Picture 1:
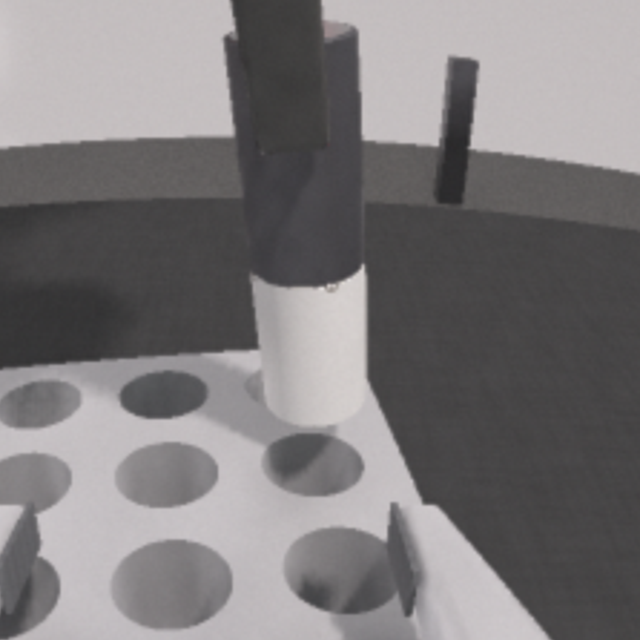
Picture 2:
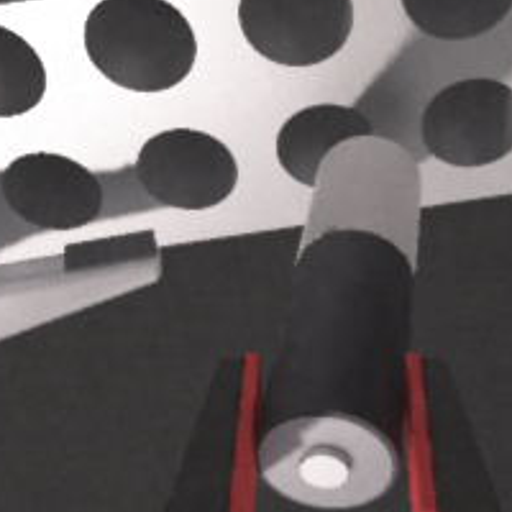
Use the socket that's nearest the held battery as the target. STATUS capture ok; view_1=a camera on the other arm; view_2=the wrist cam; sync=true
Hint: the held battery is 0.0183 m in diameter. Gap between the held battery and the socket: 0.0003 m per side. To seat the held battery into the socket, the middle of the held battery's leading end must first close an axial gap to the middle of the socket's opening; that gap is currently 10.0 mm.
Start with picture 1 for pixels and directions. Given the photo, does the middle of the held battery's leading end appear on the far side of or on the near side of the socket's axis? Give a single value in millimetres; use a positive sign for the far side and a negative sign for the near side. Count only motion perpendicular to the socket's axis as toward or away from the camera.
7.3

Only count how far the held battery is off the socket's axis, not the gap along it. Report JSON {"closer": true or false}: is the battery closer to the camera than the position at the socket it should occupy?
{"closer": false}

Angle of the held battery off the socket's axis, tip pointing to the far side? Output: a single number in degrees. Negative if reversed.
7

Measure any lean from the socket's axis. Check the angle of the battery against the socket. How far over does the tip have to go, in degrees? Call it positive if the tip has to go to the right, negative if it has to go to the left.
-5°

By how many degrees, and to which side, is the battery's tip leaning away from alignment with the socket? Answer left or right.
5 degrees, right

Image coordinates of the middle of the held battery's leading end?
(315, 395)

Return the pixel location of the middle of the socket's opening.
(312, 463)

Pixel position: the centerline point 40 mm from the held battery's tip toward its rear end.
(302, 191)

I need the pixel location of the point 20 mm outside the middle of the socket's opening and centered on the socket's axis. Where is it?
(319, 368)

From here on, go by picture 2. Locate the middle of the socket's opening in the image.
(327, 148)

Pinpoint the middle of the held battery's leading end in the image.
(369, 181)

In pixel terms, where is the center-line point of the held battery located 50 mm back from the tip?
(338, 378)

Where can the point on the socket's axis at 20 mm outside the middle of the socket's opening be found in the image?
(327, 218)

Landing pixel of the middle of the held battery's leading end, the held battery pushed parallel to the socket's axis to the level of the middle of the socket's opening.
(367, 147)

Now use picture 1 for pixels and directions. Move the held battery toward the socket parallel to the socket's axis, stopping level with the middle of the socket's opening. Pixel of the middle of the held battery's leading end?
(312, 439)
